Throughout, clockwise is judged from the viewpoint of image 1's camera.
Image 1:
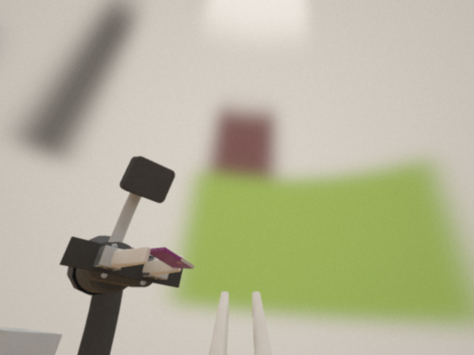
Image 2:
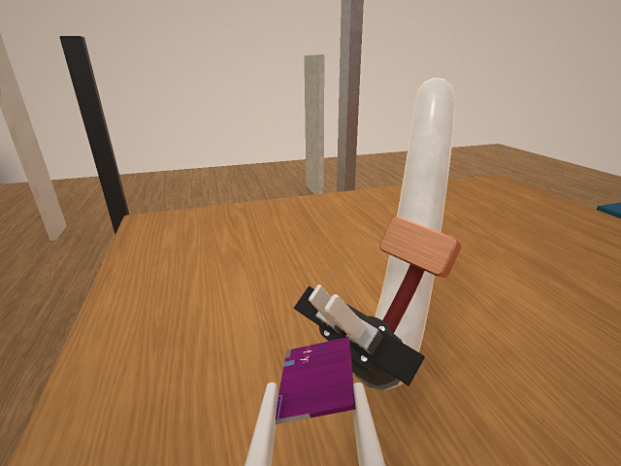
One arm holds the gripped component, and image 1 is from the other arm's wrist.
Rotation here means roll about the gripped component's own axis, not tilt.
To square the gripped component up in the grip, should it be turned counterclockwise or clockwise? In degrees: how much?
16 degrees counterclockwise
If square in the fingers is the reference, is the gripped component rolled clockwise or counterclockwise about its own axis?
Clockwise
